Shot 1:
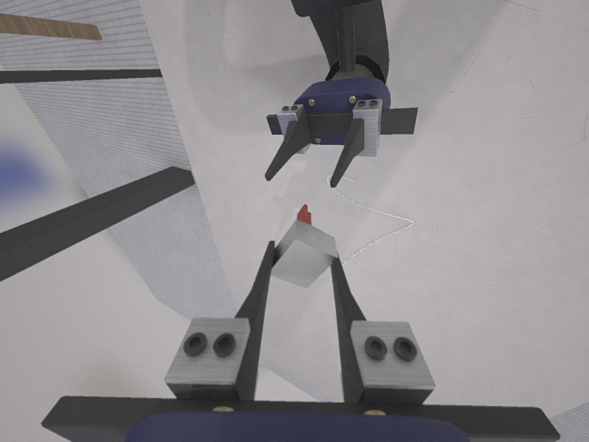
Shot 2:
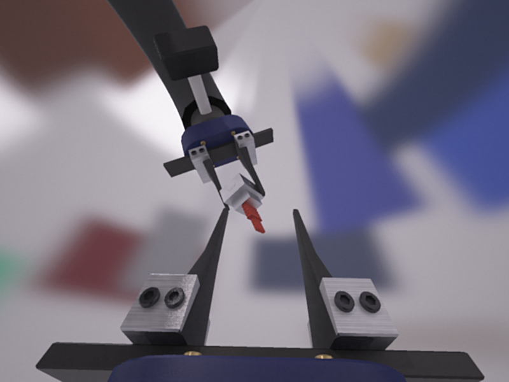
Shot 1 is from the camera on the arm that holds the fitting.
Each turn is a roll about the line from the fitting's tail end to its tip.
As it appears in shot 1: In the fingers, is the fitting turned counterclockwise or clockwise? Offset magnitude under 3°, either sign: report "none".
Clockwise

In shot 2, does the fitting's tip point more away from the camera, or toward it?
Toward

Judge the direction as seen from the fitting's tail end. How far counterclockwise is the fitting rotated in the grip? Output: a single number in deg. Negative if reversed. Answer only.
-30

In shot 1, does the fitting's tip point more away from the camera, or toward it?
Away
